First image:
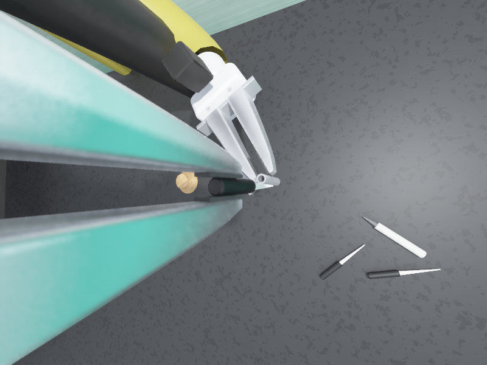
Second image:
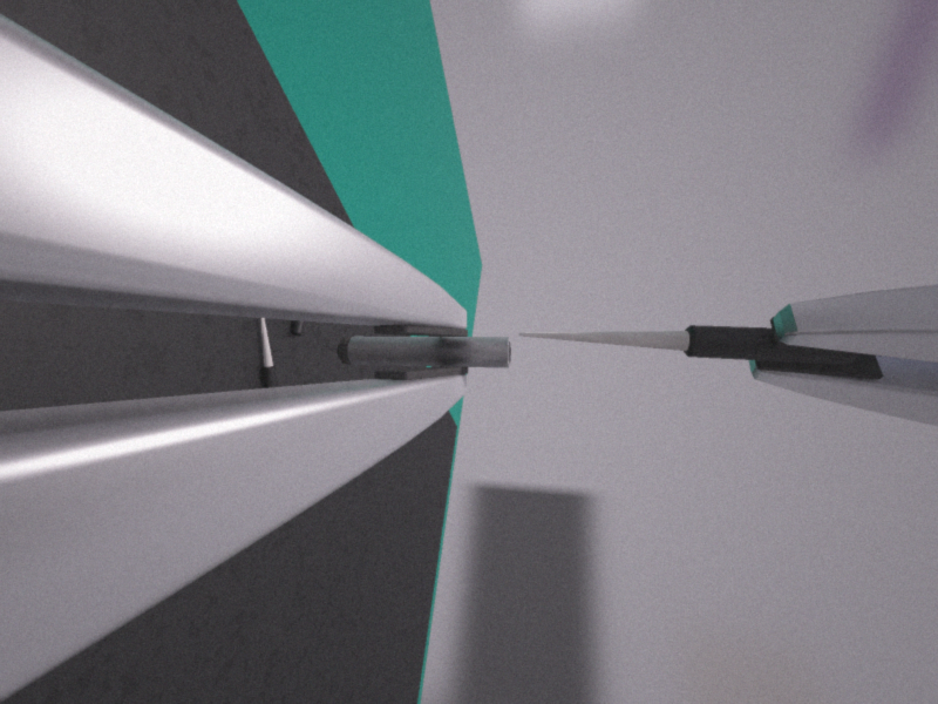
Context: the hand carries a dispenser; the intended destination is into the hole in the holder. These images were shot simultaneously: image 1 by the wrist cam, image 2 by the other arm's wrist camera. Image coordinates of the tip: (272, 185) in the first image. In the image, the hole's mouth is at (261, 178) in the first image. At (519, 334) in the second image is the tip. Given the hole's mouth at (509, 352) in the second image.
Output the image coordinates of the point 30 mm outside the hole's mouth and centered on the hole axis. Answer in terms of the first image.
(247, 176)
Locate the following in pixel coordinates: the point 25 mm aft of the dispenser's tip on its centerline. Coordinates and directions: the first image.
(262, 186)
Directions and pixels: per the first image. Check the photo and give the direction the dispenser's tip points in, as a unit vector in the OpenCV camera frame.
[0.44, 0.01, 0.90]
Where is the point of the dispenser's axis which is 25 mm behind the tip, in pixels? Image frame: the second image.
(602, 337)
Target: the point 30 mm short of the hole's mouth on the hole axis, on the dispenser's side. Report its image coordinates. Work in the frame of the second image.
(620, 353)
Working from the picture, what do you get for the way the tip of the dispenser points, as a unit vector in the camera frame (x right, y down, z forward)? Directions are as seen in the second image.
[-0.98, -0.05, 0.21]
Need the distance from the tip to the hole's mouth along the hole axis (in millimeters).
1.5
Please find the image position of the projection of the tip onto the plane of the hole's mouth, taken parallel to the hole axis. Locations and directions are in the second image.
(514, 334)
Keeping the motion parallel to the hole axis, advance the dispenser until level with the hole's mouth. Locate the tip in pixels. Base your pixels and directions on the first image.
(273, 185)
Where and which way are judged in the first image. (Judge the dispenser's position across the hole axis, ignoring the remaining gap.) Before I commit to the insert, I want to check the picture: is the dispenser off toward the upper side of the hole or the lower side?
It's off toward the lower side in the picture.
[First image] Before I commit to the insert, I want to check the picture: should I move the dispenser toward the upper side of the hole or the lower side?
Move it toward the upper side in the picture.
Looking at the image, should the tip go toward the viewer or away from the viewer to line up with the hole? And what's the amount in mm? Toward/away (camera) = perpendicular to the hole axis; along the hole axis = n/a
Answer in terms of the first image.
11.9 mm away
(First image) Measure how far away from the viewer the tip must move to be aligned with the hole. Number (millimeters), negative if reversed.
11.9
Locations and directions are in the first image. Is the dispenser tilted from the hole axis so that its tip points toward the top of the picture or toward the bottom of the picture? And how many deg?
3 degrees up
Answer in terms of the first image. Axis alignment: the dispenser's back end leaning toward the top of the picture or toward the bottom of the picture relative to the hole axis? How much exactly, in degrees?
3 degrees down
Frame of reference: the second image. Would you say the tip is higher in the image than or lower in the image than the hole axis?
Higher
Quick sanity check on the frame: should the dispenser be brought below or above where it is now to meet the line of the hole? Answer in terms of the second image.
Below
